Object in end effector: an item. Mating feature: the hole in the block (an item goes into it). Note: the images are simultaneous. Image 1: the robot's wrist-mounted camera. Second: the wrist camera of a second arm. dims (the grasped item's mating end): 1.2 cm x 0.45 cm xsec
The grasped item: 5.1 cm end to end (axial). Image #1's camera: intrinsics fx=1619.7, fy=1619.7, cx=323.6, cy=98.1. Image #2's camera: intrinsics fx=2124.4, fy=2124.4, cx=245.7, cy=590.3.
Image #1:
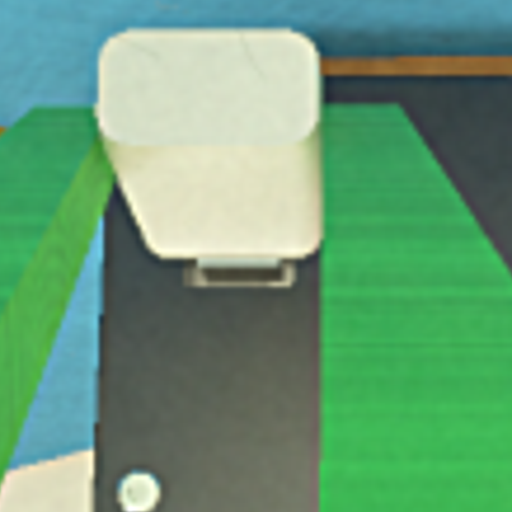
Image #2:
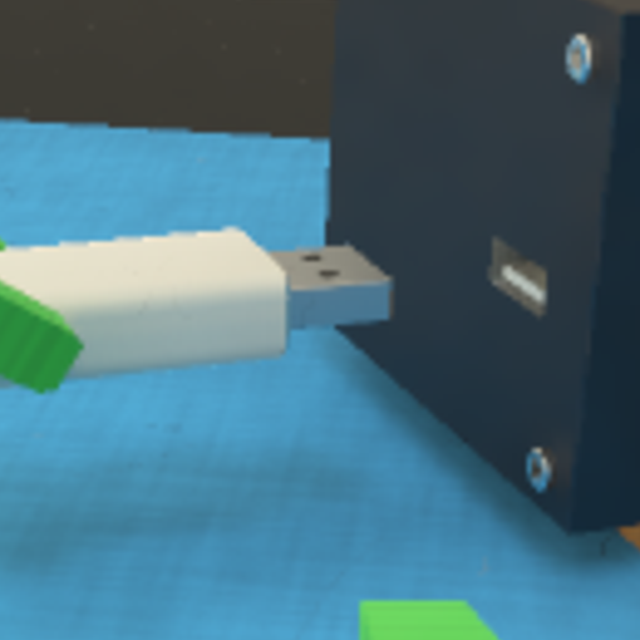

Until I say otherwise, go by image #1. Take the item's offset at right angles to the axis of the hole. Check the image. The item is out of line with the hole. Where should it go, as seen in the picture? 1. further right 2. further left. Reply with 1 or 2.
2
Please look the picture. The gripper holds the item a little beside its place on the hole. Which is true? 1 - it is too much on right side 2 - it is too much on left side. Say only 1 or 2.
1
